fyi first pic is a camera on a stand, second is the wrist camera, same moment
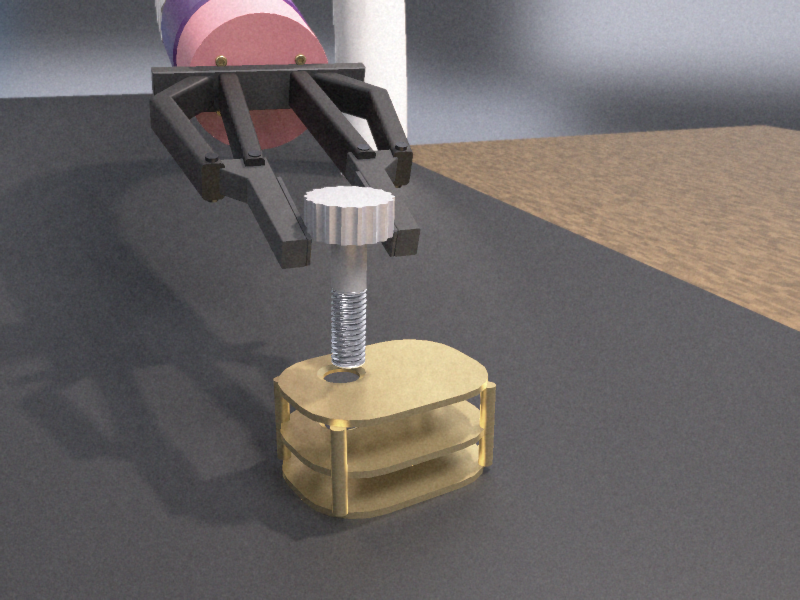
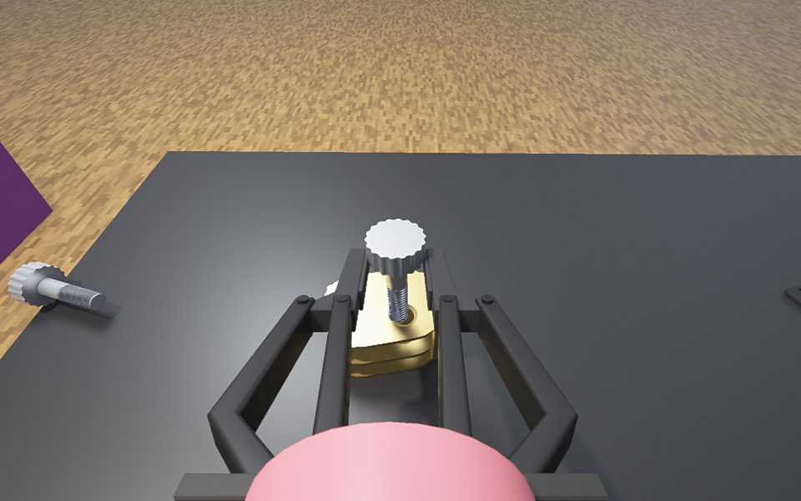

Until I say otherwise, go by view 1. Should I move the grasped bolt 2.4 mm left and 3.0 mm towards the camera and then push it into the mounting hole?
Yes. It's already straight, so go ahead.
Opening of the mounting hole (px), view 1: [341, 372]
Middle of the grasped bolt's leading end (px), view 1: [348, 361]
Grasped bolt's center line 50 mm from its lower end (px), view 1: [349, 220]
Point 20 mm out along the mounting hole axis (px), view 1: [340, 317]
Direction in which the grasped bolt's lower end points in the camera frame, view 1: [-0.03, 0.94, 0.35]
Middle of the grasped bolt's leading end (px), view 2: [397, 314]
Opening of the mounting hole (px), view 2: [403, 314]
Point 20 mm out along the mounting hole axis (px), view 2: [403, 292]
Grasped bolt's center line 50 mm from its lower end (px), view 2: [395, 249]
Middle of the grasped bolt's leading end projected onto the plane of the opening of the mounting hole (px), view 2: [397, 317]
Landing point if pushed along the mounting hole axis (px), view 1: [348, 369]
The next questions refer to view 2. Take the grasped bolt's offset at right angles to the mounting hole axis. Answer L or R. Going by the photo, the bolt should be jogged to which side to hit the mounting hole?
R
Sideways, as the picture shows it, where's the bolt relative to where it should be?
Too far left
